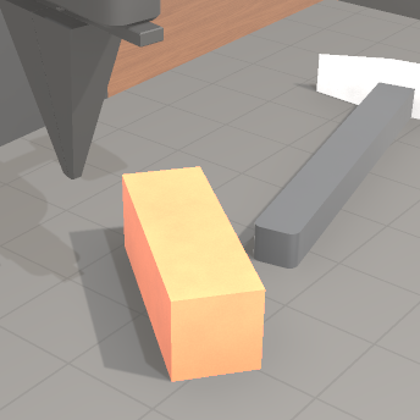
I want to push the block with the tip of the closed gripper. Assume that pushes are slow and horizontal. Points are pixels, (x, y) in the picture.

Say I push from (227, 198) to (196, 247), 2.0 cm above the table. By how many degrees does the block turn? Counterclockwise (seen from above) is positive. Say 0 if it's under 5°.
18
